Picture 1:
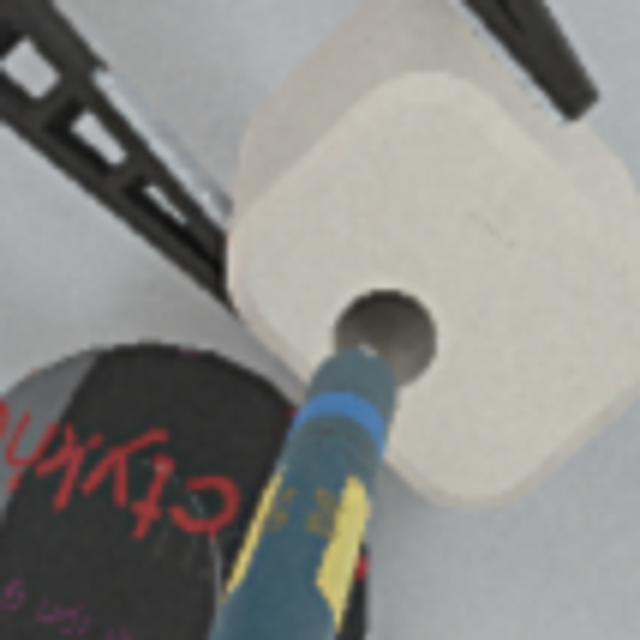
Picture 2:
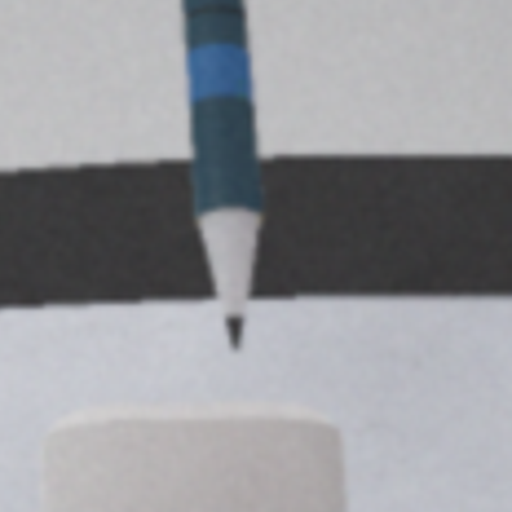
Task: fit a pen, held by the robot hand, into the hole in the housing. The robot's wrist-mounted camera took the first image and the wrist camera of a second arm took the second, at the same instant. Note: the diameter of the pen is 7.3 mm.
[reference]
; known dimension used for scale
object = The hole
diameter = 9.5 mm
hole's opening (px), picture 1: [384, 340]
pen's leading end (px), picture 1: [368, 350]
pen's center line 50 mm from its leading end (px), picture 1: [309, 527]
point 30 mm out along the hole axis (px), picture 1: [389, 463]
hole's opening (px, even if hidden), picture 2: [241, 442]
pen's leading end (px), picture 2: [236, 351]
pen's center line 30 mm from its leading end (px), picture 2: [220, 90]
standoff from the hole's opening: 9.1 mm
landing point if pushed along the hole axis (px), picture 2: [241, 435]
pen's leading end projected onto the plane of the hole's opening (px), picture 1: [367, 316]
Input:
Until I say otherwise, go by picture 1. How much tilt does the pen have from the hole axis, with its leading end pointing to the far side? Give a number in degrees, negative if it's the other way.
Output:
5
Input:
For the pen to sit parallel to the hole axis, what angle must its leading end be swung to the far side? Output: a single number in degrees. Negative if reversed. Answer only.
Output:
-5
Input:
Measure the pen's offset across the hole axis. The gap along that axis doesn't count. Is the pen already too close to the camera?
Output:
Yes
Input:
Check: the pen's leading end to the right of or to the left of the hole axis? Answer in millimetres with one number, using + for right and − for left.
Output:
-1.5
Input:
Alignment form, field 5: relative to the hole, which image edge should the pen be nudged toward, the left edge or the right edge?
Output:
Right edge
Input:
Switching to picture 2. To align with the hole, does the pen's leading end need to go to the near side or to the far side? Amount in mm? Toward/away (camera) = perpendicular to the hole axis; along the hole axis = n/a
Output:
far side, 2.7 mm
